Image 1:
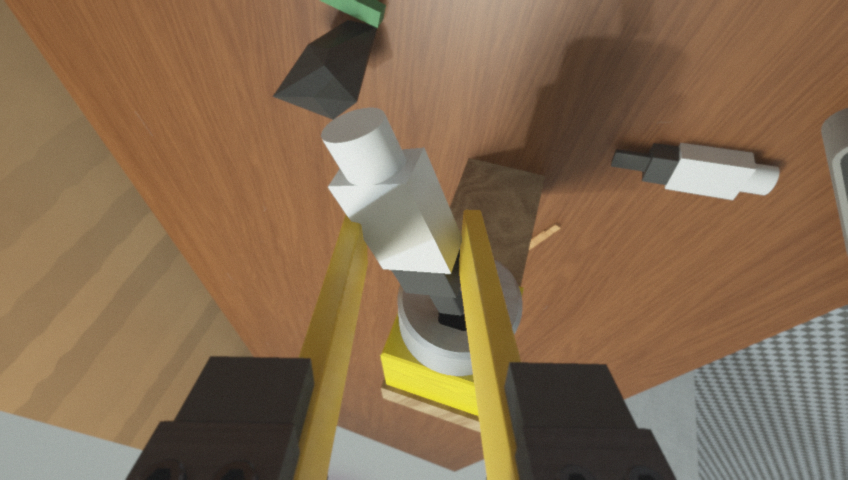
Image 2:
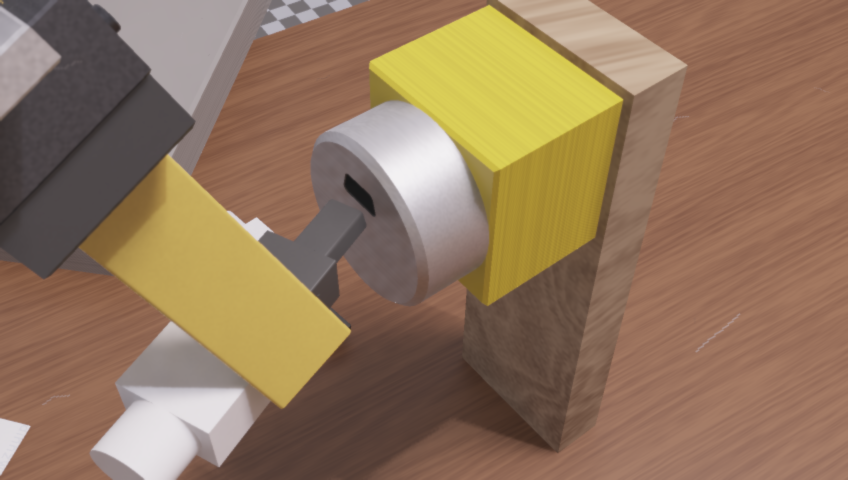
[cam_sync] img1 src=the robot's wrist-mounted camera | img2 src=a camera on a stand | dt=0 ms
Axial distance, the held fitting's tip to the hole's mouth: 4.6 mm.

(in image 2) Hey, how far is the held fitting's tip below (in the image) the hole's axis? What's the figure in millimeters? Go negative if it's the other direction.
2
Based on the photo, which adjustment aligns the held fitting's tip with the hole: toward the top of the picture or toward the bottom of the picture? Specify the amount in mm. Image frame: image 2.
Up, 2 mm
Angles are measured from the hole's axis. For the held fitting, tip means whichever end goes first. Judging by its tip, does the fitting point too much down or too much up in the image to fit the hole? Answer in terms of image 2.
up
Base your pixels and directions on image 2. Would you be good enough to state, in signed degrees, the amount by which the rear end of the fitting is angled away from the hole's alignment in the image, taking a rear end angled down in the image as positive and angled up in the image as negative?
+18°
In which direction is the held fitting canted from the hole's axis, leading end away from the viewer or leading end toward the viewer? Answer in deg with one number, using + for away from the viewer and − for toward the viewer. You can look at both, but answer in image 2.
13
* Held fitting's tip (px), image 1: [452, 308]
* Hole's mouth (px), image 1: [454, 319]
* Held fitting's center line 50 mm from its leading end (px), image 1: [398, 209]
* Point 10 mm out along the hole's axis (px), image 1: [456, 307]
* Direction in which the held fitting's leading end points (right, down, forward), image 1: [0.34, 0.65, 0.68]
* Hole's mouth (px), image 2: [359, 194]
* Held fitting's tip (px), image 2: [347, 211]
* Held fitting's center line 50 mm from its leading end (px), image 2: [214, 369]
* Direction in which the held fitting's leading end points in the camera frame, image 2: [0.49, -0.65, 0.58]
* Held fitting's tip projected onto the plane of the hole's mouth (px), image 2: [363, 202]
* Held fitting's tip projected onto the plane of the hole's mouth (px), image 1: [451, 314]
